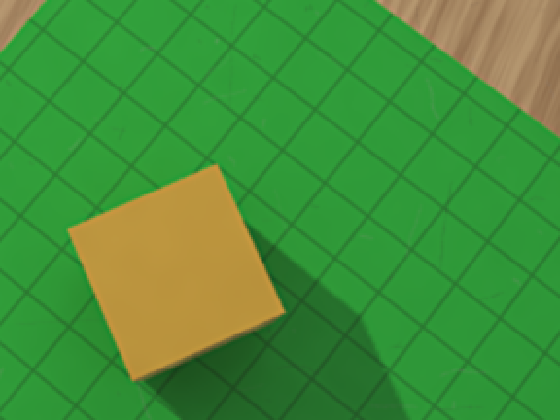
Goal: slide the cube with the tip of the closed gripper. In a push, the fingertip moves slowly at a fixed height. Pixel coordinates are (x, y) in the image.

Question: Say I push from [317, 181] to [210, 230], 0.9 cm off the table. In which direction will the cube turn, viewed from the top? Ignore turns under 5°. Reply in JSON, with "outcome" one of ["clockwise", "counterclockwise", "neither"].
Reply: {"outcome": "counterclockwise"}
